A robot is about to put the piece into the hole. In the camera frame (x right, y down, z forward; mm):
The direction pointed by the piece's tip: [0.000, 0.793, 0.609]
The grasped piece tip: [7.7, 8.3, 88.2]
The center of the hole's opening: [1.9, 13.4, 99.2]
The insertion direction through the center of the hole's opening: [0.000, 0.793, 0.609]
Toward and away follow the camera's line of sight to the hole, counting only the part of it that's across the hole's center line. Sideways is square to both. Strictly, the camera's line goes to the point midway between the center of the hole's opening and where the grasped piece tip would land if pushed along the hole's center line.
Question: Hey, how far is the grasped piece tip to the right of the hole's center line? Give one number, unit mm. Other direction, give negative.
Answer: 6
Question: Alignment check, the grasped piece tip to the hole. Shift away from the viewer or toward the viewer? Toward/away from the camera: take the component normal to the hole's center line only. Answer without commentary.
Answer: Away
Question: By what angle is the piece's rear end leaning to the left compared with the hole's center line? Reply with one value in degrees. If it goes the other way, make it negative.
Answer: 0
